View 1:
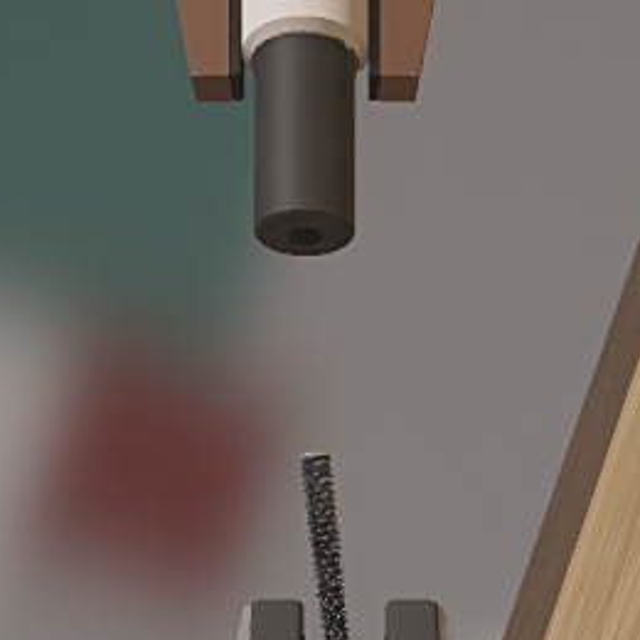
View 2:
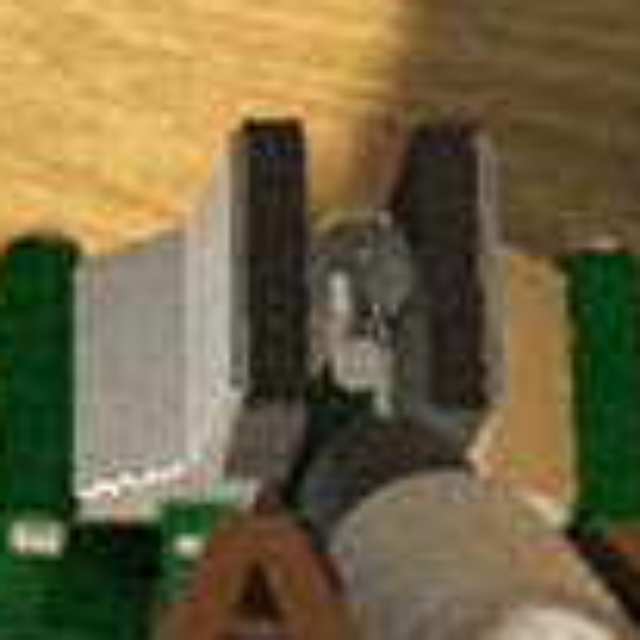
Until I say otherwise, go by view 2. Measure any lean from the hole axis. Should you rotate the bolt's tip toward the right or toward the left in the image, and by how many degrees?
Toward the right, 7°

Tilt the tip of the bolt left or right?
Right

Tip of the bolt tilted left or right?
Left

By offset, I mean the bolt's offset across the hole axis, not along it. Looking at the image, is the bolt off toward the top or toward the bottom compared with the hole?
It's off toward the top of the image.

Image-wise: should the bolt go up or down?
Down

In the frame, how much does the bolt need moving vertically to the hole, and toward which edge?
4.1 mm, toward the bottom edge

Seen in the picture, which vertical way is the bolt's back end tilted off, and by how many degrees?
Up, 5°

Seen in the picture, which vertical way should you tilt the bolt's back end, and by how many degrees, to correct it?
Down, 5°

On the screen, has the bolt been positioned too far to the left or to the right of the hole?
It has been positioned too far to the right.
